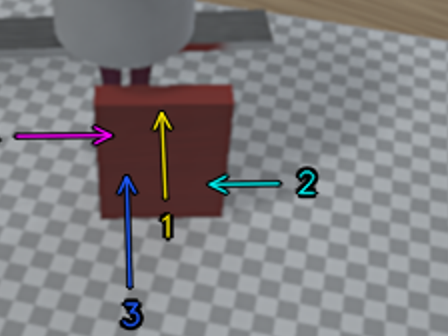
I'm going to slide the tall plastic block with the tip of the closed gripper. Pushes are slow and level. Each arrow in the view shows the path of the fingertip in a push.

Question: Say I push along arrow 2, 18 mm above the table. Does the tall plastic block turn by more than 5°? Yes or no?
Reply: No
